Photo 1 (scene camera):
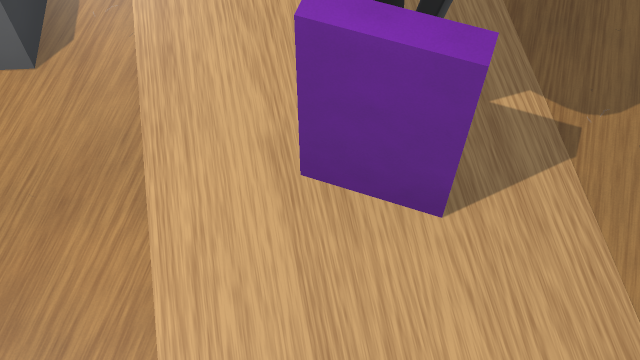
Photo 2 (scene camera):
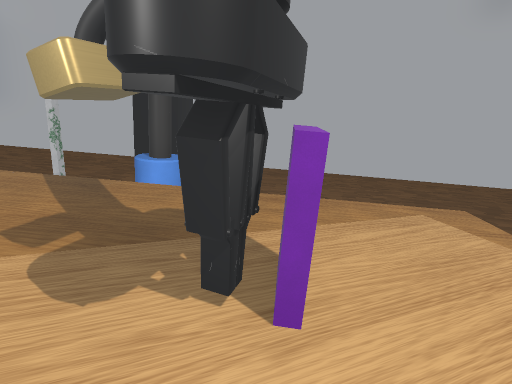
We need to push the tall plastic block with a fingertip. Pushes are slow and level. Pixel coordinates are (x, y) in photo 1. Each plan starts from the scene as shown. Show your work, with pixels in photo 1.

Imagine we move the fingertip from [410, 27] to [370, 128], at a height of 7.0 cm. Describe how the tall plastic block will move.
Center of mass: [383, 115]
The push is 7.0 cm up, and the edge of the base is 0.8 cm past the center of mass.
Tipping takes table friction over about 0.1, and most tables have more.
Answer: It starts to tip over.

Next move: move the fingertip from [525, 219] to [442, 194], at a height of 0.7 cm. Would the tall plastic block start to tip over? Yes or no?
Center of mass: [383, 115]
The push is 0.7 cm up, and the edge of the base is 3.5 cm past the center of mass.
Tipping takes table friction over about 5.0, and most tables have less.
Answer: No
